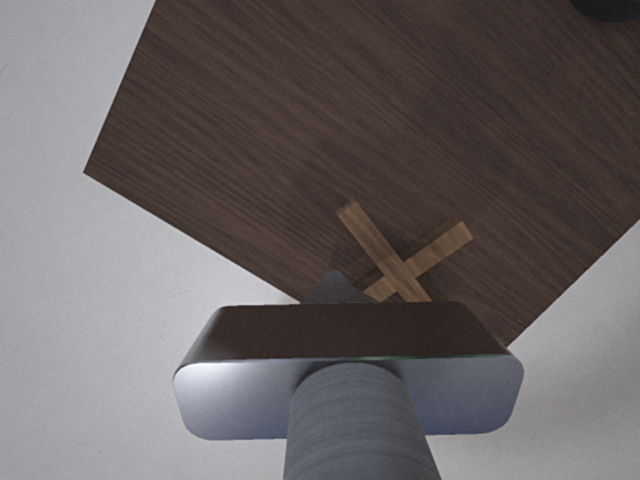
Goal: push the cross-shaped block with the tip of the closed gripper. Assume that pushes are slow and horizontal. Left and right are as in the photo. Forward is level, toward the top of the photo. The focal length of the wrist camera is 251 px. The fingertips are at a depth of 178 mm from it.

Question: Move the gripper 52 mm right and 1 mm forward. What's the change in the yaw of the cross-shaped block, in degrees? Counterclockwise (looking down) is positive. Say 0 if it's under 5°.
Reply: 0

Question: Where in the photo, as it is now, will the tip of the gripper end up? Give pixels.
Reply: [405, 272]

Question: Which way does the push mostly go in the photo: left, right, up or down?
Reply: right

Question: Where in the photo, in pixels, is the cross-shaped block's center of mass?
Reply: [397, 273]

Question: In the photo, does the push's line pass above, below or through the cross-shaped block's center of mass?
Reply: Through it

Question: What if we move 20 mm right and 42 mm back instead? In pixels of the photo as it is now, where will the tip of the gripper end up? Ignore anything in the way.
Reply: [357, 325]
